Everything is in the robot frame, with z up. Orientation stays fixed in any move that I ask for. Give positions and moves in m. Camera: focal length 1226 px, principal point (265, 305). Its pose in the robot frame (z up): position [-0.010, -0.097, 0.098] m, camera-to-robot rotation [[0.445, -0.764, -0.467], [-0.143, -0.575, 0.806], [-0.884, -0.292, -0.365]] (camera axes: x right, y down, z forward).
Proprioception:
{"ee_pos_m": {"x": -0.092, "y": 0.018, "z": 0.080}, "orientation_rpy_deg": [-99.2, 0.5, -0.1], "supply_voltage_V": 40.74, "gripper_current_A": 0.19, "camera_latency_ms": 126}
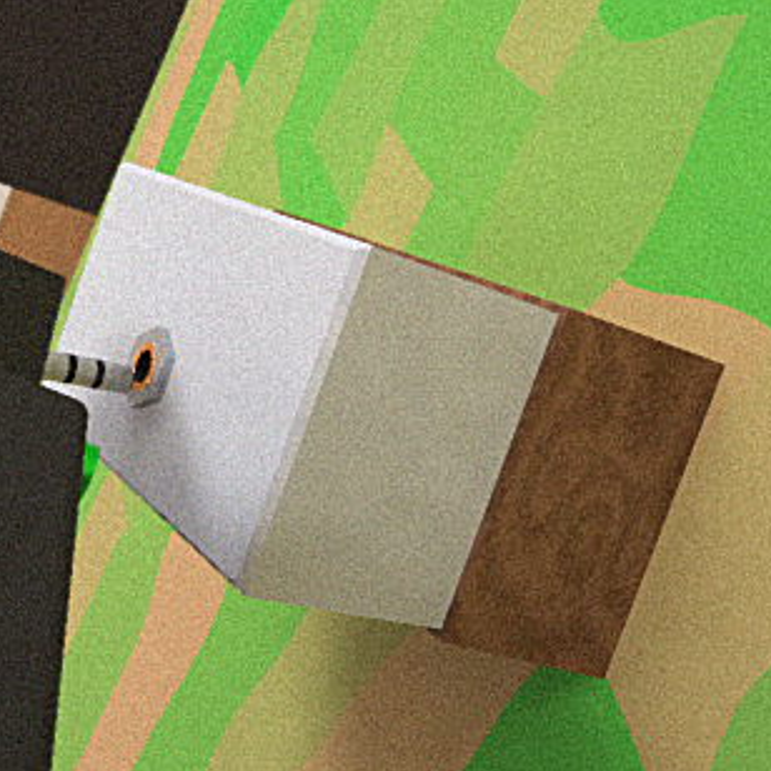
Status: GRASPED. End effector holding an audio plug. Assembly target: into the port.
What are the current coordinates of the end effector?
{"x": -0.092, "y": 0.018, "z": 0.080}
